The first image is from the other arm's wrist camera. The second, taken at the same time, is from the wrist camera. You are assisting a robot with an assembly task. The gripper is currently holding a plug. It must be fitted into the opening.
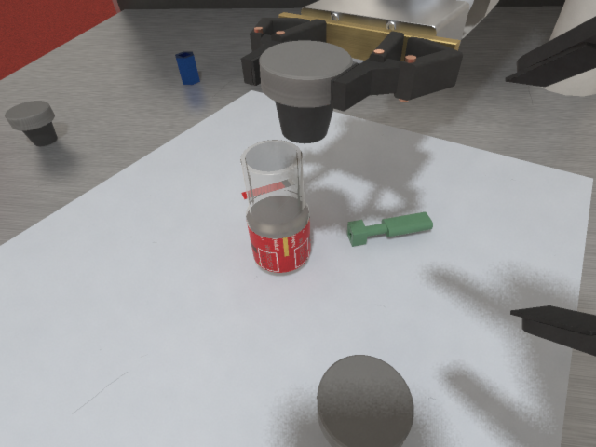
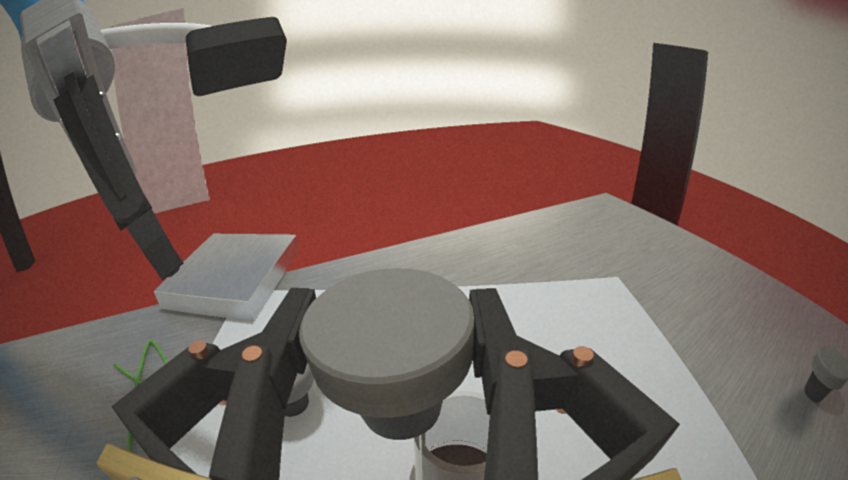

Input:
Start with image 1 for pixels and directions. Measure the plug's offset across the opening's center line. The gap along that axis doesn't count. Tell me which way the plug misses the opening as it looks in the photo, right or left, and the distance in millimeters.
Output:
Right, 19.6 millimeters
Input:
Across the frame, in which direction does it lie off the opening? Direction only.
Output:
right
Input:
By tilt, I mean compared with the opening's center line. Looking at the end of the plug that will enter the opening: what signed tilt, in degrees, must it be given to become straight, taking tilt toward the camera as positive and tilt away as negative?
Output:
2°
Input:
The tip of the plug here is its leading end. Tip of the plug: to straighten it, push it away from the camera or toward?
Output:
Toward
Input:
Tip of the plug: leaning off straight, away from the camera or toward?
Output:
Away
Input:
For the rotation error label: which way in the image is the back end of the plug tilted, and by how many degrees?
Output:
Right, 3°
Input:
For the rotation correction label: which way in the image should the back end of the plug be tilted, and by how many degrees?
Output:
Left, 3°
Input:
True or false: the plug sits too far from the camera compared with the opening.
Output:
False
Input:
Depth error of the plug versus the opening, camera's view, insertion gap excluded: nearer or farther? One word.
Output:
nearer
